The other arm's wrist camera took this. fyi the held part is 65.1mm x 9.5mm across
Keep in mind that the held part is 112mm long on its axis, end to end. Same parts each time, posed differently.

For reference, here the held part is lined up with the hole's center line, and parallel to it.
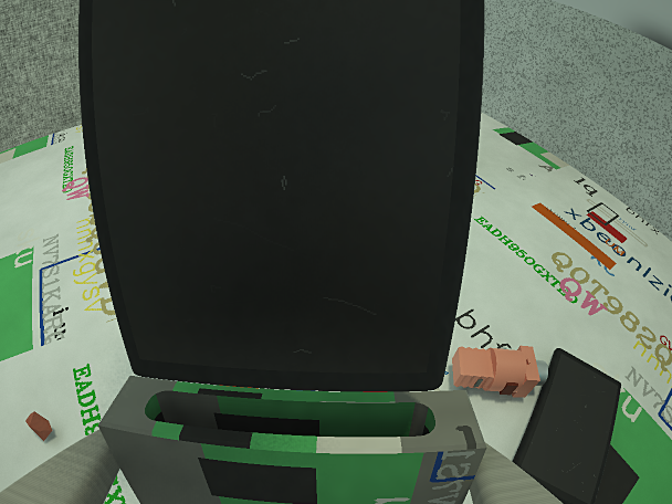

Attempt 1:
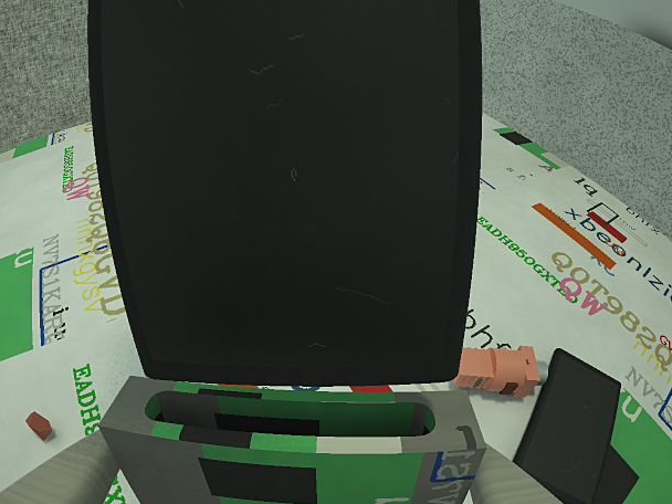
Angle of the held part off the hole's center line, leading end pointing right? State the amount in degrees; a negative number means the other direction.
2
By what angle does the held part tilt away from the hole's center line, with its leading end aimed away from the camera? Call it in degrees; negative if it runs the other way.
-3
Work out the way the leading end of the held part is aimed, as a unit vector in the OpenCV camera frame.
[0.03, 0.93, 0.36]

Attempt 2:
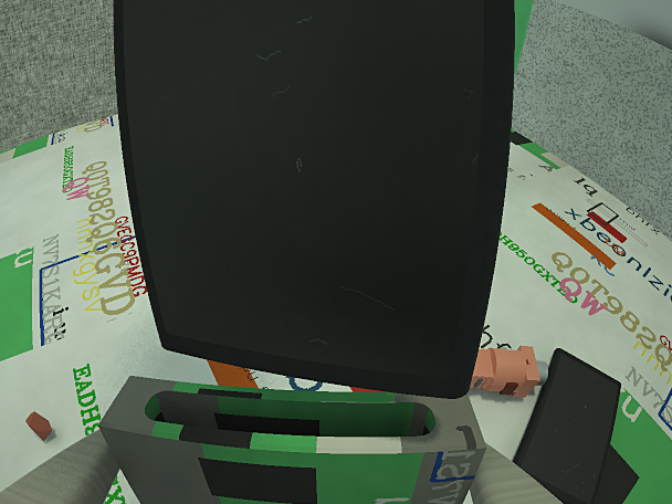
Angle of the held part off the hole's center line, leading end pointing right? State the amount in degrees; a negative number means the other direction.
1
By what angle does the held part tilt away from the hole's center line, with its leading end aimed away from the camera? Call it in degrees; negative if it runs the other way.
1
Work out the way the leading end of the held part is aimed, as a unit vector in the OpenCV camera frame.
[0.01, 0.91, 0.41]

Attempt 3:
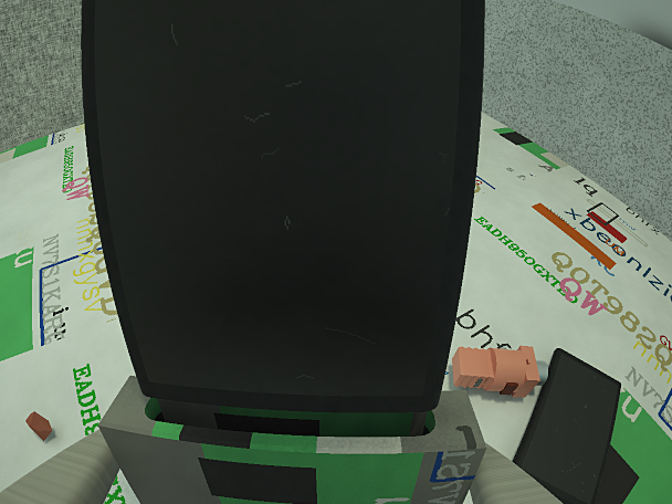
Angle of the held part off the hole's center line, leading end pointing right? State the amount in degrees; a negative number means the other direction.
0
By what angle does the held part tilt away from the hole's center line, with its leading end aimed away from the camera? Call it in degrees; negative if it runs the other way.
0
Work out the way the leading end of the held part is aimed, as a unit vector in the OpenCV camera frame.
[-0.01, 0.92, 0.40]

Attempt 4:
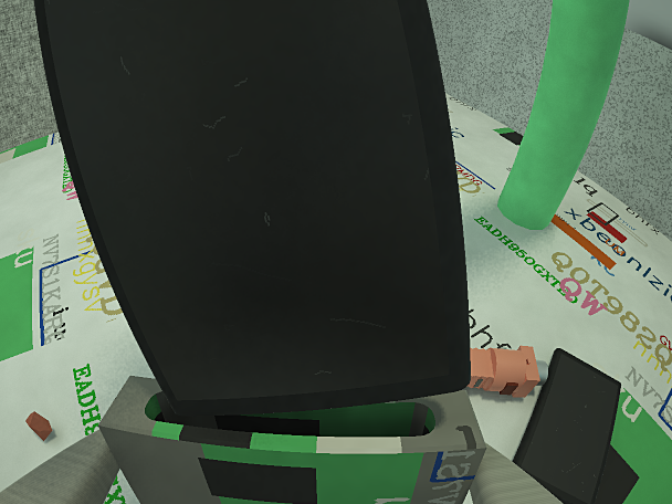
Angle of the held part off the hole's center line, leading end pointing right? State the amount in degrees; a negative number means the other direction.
12
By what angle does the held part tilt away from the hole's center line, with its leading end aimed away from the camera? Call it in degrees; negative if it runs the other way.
-2
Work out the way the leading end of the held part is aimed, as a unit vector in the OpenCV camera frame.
[0.20, 0.90, 0.38]

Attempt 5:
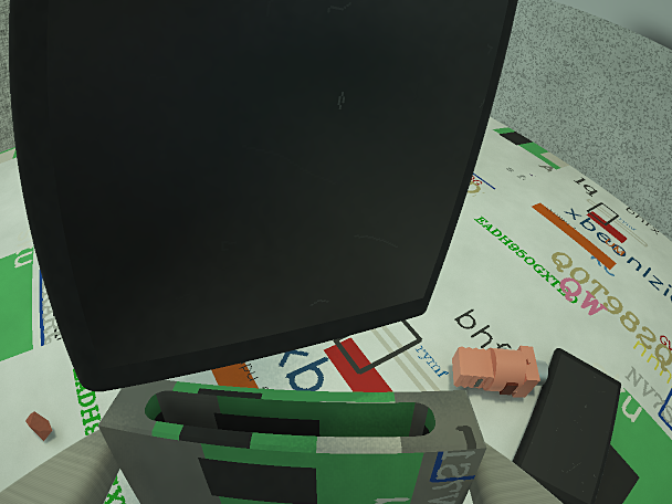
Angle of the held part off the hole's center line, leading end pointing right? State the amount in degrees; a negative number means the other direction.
-7
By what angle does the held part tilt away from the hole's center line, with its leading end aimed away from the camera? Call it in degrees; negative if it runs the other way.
10
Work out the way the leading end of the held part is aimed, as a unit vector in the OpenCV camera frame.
[-0.16, 0.83, 0.53]

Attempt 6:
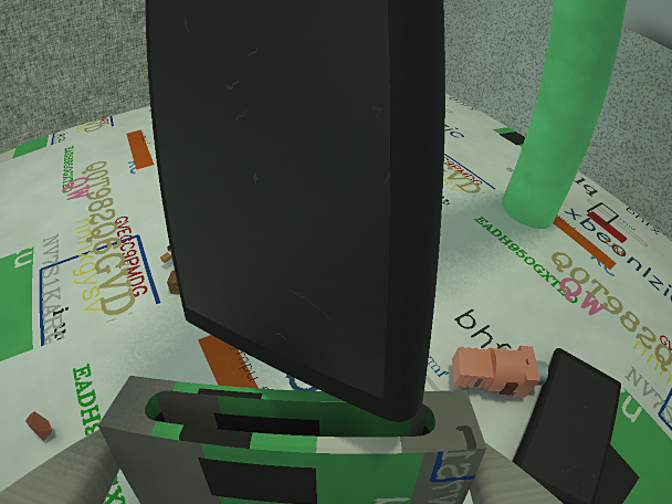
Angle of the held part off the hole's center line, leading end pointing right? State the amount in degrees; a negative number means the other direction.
2
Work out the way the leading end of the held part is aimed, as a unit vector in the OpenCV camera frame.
[0.03, 0.92, 0.40]
